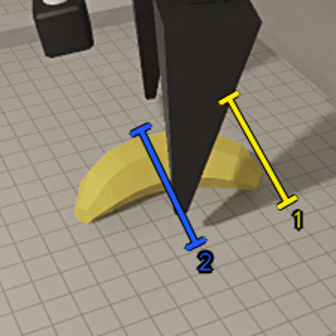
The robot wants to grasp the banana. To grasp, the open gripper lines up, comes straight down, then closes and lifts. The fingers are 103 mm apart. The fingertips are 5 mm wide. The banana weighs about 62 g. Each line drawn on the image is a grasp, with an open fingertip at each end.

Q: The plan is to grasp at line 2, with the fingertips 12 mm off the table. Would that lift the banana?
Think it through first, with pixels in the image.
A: Open fingertips: (140, 129) and (195, 243)
Way in: clear.
The fingers overlap it by 17 mm from their tips.
Width at the pads: 34 mm
Once gripped, the pads press on it head-on.
Weight: about 62 g
Center of mass: (165, 168), 10 mm horizontally from the middle of where it's gripped
The pads can hold that.
Answer: Yes
